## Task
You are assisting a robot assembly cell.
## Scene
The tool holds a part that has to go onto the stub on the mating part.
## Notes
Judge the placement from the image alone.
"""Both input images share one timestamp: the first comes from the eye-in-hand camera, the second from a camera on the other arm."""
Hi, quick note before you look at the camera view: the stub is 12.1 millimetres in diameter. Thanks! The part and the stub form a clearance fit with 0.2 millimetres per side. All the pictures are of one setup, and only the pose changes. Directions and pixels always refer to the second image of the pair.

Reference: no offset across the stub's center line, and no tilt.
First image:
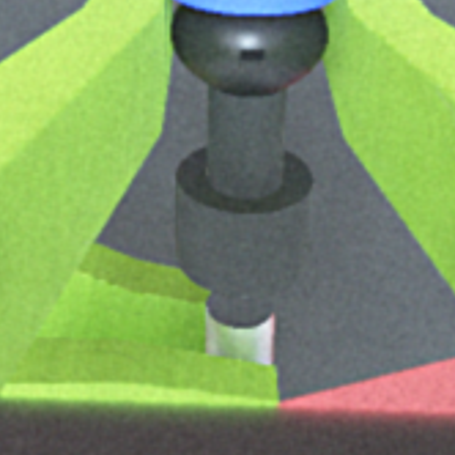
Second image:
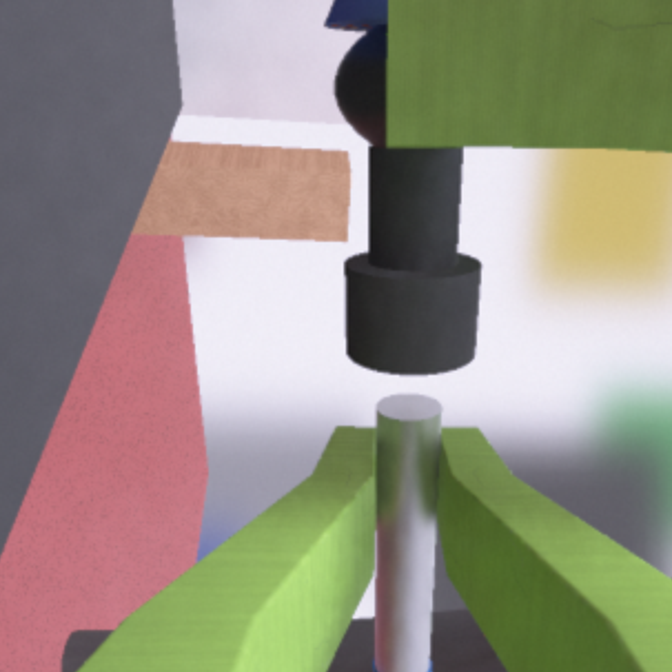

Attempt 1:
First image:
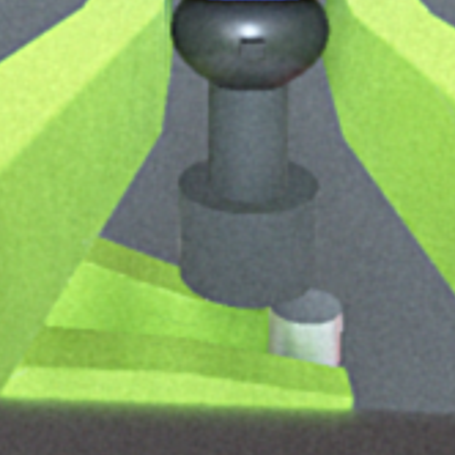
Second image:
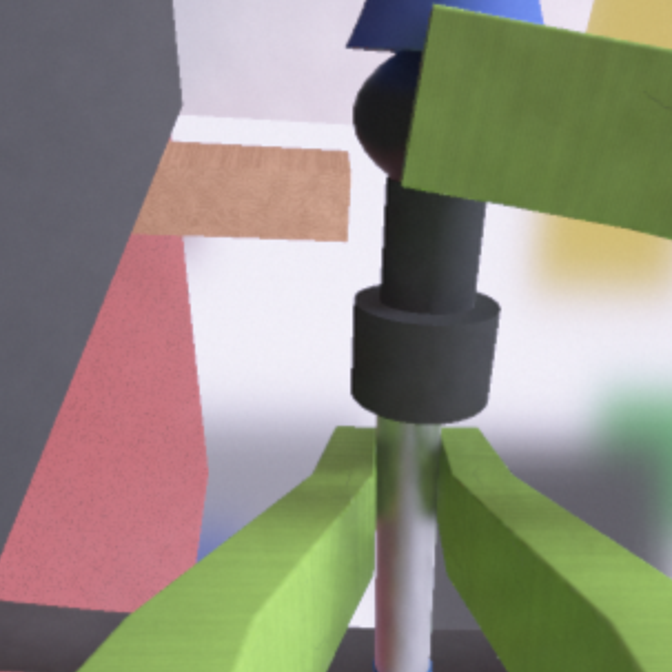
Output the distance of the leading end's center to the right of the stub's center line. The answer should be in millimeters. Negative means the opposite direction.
1.7

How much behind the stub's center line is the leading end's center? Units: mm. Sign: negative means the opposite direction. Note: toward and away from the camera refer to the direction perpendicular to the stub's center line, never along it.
-9.9
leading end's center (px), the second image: (418, 394)
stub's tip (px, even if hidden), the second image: (408, 406)
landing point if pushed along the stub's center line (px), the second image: (417, 430)

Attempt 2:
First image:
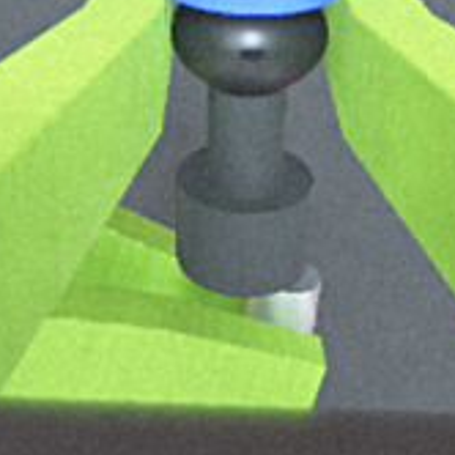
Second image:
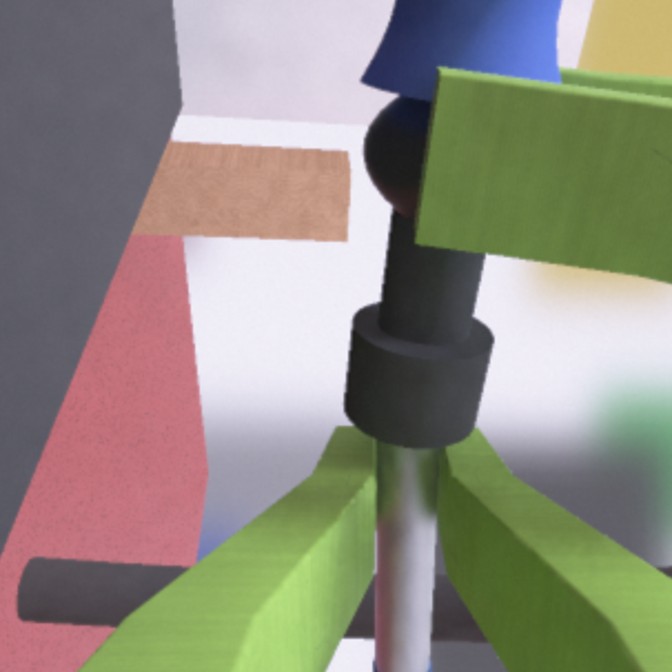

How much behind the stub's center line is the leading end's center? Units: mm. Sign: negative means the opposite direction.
-7.9
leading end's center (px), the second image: (409, 412)
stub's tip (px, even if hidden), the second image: (408, 406)
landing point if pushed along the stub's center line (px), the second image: (408, 425)

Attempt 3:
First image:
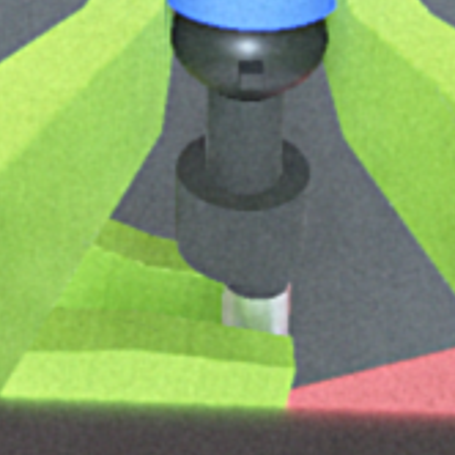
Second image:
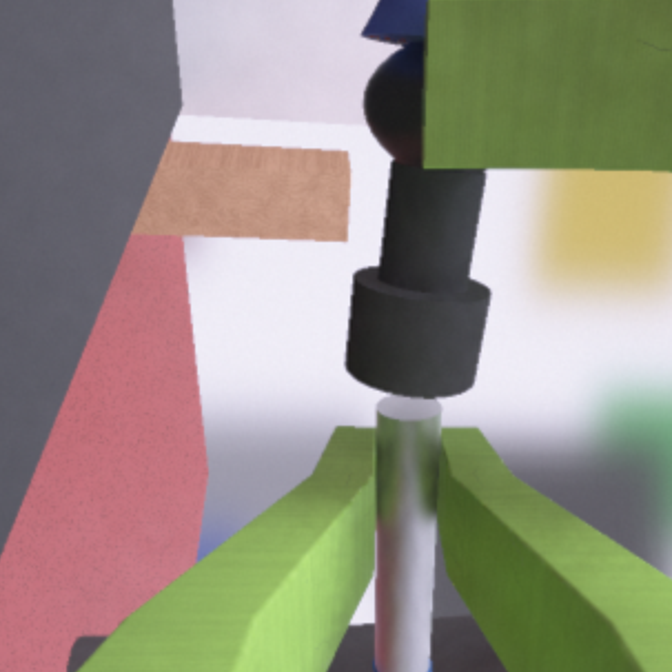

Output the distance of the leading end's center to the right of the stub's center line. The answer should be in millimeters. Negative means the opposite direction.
-0.1

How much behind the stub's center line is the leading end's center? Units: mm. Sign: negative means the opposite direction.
-3.2
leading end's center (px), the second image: (409, 372)
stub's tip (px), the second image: (408, 406)
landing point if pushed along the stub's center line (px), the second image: (408, 413)

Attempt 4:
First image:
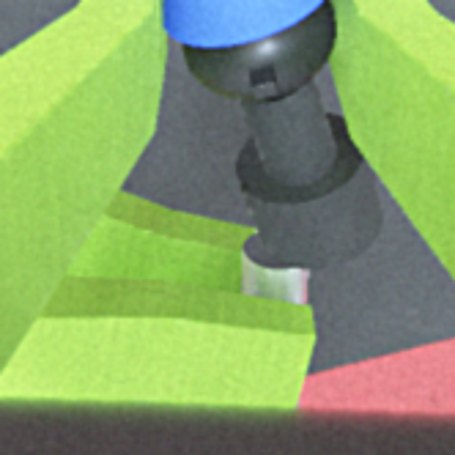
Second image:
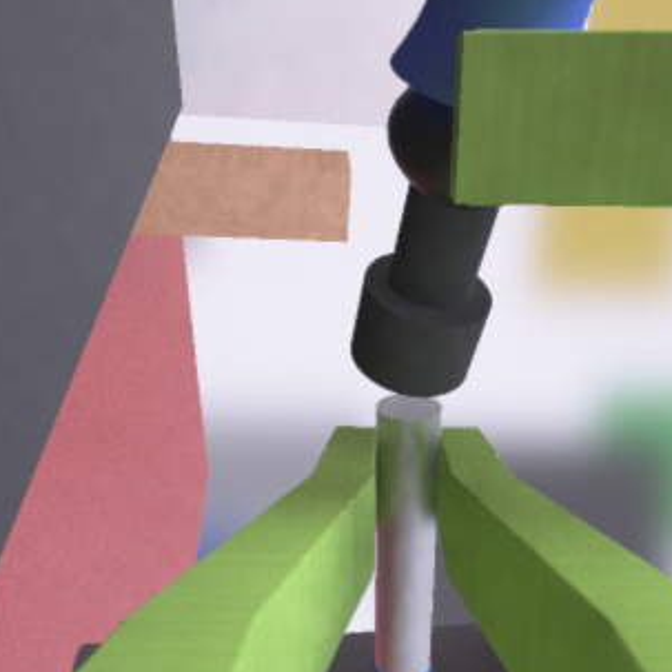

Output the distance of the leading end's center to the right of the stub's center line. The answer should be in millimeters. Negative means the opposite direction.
-0.2

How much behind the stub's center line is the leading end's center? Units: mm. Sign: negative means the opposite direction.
7.9
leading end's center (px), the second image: (409, 357)
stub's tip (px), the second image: (408, 406)
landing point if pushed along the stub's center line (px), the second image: (408, 389)
